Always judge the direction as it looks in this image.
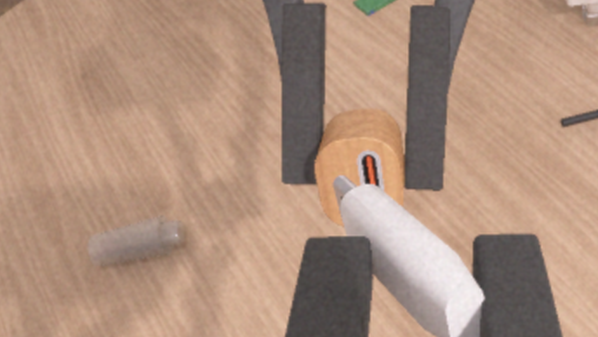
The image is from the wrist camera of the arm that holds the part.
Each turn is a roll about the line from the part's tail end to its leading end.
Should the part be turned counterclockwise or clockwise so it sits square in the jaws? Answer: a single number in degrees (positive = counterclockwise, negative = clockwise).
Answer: -10
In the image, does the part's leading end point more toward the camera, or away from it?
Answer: Away
